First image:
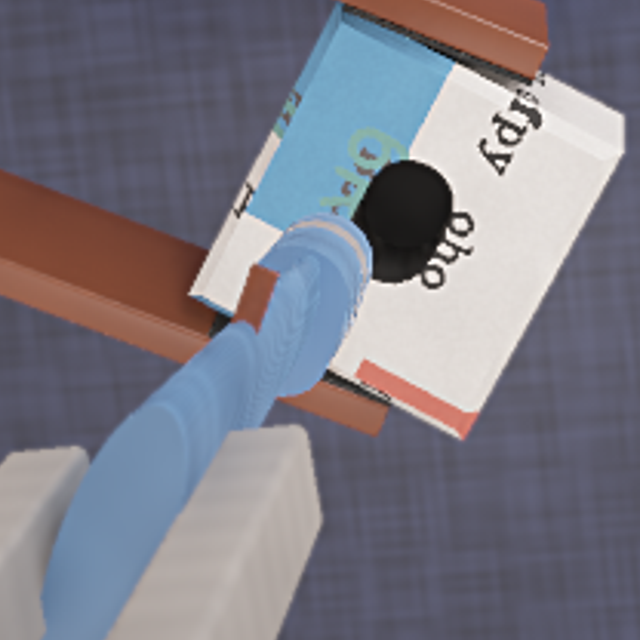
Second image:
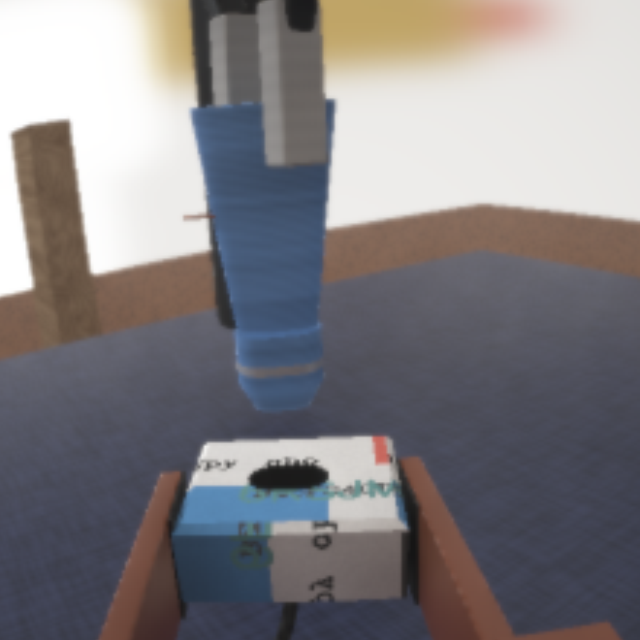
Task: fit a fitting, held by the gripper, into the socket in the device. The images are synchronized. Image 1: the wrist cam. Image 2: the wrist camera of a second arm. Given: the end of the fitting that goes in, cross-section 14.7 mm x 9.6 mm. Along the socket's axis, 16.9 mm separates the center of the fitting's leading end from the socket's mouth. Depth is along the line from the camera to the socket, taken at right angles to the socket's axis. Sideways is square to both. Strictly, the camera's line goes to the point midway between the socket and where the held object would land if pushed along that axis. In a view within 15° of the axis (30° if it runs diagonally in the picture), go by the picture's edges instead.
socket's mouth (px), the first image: (399, 222)
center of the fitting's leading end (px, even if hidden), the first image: (329, 265)
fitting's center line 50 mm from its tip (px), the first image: (115, 557)
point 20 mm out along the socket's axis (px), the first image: (364, 295)
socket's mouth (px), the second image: (288, 477)
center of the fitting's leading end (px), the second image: (283, 402)
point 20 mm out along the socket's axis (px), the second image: (281, 377)
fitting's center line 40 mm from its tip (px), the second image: (267, 172)
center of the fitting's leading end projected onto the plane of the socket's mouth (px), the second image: (289, 488)
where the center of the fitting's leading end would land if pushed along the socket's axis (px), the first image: (363, 206)
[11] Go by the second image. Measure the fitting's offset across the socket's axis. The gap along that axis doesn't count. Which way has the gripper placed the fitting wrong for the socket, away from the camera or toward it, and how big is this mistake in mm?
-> Toward the camera, 4.5 mm.
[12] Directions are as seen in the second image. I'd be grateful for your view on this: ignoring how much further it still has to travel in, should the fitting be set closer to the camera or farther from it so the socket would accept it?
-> farther
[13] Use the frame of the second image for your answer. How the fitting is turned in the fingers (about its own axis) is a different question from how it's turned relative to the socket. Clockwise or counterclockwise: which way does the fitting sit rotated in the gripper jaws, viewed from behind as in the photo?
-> Clockwise
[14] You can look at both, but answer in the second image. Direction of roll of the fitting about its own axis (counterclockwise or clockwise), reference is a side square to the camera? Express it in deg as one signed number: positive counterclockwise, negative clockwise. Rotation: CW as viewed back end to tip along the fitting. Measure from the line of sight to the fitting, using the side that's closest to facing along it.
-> 2.7
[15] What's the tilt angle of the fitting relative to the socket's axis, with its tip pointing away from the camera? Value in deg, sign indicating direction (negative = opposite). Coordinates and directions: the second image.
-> 3.0
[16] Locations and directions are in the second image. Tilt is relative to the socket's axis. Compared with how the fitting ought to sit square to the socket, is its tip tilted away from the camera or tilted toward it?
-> Away from the camera
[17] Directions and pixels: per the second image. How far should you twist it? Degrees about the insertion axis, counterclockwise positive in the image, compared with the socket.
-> -7.6
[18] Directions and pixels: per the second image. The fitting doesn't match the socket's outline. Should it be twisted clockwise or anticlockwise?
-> clockwise
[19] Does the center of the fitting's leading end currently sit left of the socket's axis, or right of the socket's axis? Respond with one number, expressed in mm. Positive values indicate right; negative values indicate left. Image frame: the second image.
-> 0.0
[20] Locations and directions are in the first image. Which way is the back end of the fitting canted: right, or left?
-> It's canted left.
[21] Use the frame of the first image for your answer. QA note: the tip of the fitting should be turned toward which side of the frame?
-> Left
